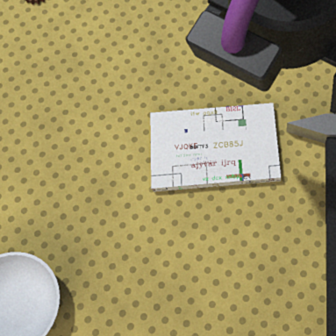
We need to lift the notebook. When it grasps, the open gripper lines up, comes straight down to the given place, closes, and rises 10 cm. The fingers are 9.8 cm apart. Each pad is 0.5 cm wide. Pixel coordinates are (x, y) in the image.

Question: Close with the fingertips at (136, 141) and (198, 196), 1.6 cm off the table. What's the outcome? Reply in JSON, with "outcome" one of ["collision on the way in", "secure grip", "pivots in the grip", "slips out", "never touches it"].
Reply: {"outcome": "never touches it"}
